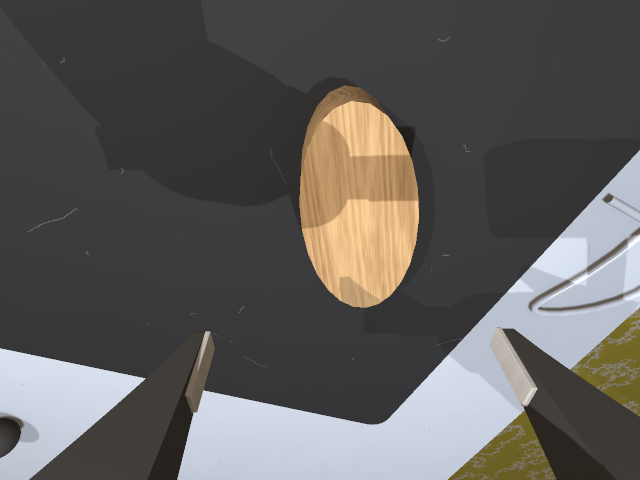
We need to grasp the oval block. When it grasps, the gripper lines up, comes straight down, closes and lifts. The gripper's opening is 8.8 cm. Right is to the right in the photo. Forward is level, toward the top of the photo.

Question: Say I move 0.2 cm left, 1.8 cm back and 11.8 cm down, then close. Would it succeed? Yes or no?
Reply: No

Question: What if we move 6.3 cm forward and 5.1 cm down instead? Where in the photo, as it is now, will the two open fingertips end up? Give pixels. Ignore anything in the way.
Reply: (216, 91) and (478, 92)

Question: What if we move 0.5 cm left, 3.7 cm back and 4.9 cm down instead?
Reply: (240, 310) and (419, 308)

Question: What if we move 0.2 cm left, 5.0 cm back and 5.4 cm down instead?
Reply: (250, 321) and (418, 319)

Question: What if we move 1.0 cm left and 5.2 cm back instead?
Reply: (208, 429) and (430, 424)

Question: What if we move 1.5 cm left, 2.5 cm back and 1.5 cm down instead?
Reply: (193, 353) and (419, 350)

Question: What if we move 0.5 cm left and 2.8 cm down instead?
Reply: (216, 282) and (447, 279)

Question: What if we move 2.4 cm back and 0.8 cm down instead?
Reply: (229, 366) and (465, 363)
